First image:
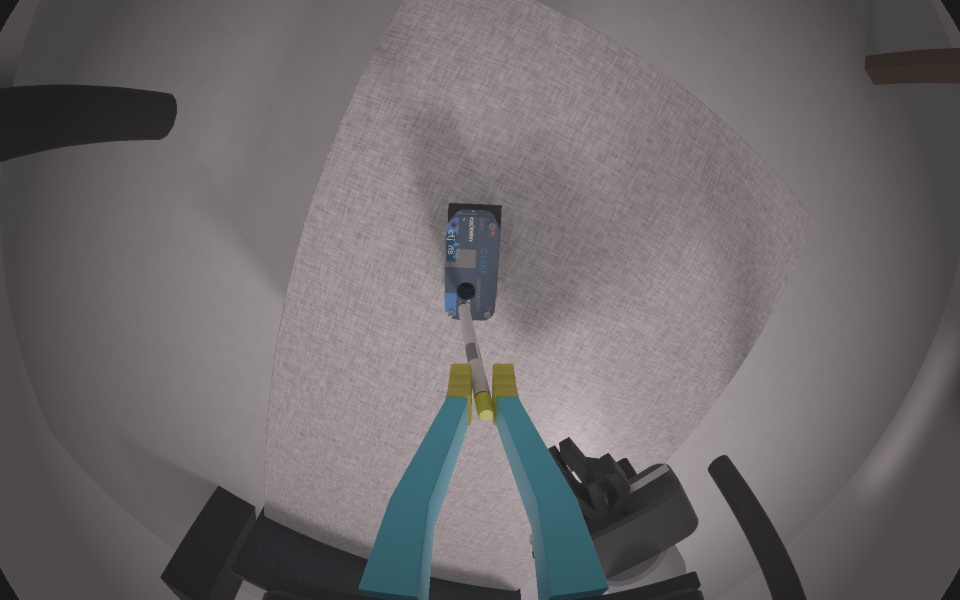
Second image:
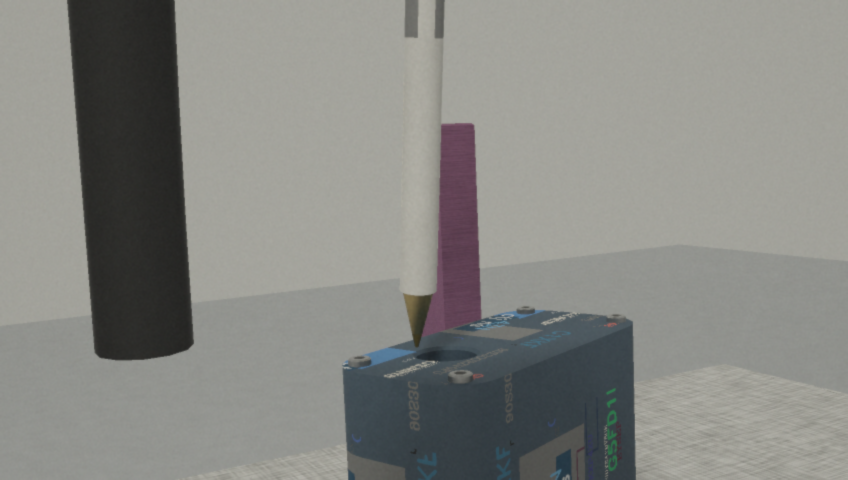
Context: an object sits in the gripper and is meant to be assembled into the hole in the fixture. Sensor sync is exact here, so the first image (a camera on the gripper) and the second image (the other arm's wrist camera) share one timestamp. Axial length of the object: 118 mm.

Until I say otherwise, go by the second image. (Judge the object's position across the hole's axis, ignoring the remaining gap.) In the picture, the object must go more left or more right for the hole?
More right

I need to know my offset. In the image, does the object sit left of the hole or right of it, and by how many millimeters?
Left of it, 6.3 mm

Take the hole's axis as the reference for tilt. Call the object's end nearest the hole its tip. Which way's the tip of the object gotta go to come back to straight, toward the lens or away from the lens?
Toward

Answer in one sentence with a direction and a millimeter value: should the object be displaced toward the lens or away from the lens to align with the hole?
It should be displaced 4.0 mm away from the lens.

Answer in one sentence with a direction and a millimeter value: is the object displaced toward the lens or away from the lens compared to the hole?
It is displaced 4.0 mm toward the lens.

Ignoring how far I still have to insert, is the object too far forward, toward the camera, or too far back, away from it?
It's too far forward.

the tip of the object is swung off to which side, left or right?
left

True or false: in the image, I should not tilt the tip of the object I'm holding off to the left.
True
